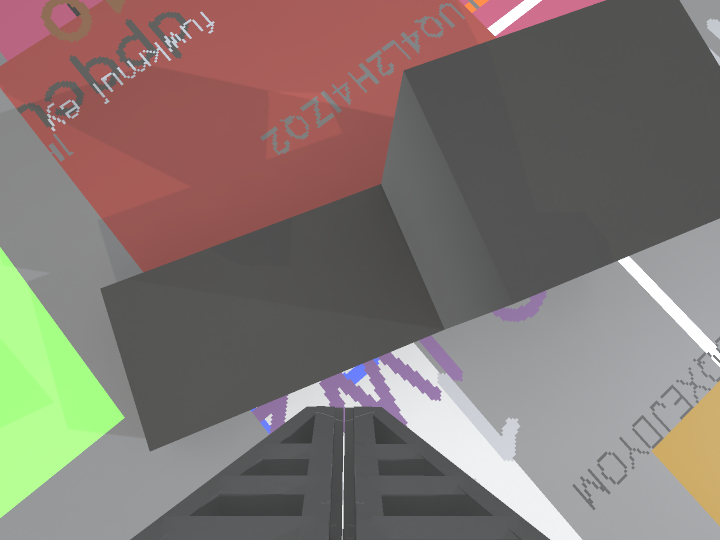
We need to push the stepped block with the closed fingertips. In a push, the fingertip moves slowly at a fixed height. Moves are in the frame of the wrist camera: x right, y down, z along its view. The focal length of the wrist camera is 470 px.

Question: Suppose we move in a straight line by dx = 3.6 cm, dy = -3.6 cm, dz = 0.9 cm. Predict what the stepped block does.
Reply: It slides, and turns counterclockwise by about 20° (seen from above).
